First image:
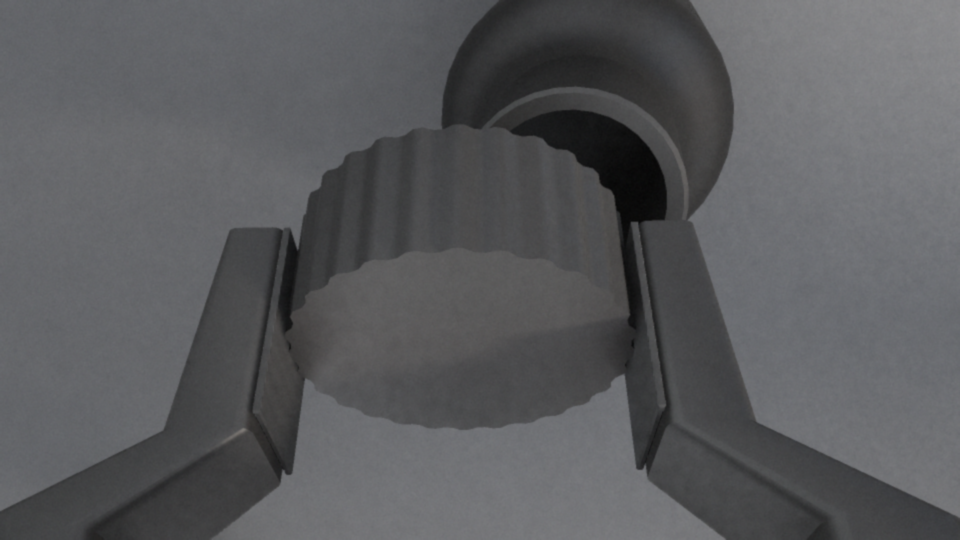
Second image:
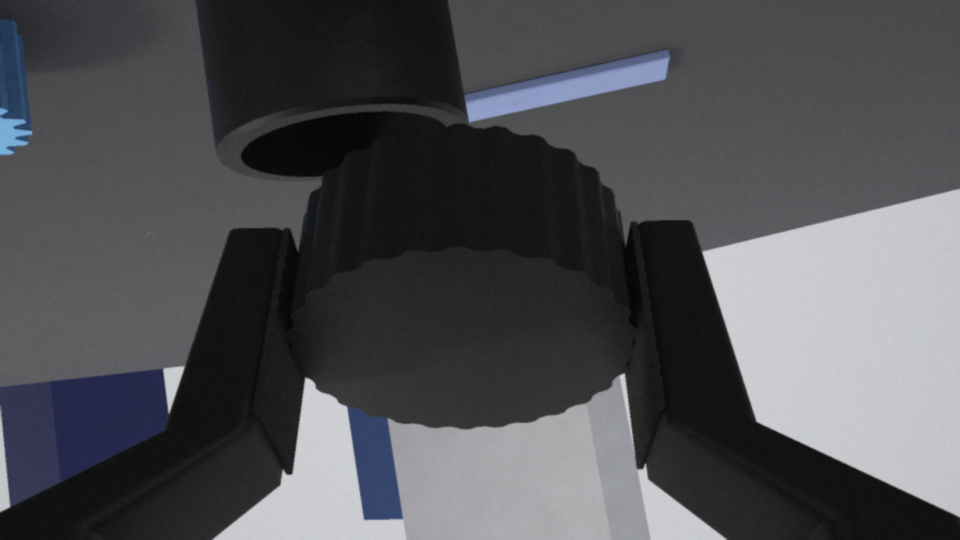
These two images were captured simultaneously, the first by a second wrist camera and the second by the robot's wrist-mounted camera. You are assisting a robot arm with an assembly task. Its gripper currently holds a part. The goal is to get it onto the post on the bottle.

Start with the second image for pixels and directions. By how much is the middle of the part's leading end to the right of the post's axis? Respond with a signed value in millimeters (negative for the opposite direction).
10.8
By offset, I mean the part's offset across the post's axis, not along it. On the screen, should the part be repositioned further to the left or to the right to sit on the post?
It should be repositioned further to the left.
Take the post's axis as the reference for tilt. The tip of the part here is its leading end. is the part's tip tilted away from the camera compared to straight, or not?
yes
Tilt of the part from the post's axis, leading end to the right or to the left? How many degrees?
10° right
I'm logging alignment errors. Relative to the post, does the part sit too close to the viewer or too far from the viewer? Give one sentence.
It sits too close to the viewer.
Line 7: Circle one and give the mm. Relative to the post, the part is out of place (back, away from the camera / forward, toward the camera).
Forward, toward the camera, 0.9 mm
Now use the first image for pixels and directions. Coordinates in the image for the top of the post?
[570, 203]
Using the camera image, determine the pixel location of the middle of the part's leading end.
[462, 239]
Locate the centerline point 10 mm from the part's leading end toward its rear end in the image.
[461, 318]
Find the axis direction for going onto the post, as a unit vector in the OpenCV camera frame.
[0.15, -0.41, 0.90]
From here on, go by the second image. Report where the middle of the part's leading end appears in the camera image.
[463, 238]
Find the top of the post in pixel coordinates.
[346, 147]
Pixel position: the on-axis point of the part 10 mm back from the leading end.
[462, 317]
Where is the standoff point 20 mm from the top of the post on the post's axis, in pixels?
[374, 329]
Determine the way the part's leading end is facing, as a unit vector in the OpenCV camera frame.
[-0.01, -0.81, 0.59]
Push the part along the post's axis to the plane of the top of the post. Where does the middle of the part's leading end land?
[444, 130]
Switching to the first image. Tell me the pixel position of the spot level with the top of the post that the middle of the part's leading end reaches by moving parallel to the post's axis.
[479, 201]
